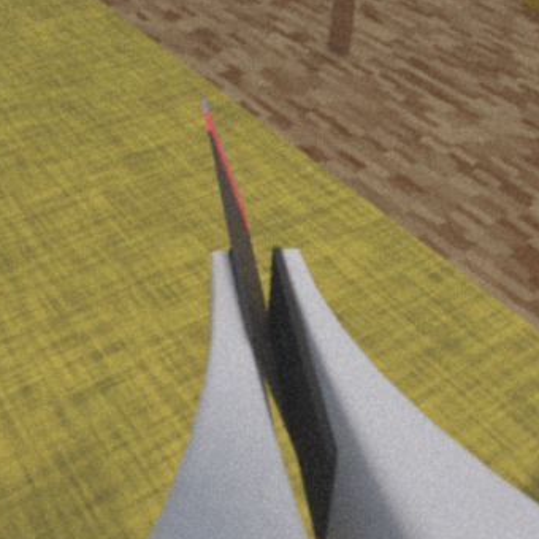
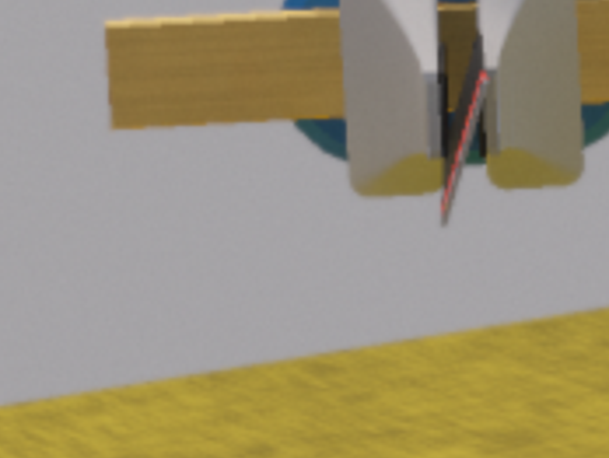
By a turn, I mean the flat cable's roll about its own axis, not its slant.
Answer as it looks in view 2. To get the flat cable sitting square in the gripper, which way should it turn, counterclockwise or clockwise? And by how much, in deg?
counterclockwise, 19 degrees
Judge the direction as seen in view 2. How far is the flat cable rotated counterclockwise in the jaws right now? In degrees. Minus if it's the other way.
-19
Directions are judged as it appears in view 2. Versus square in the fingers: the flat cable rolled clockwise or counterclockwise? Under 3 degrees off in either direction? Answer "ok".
clockwise
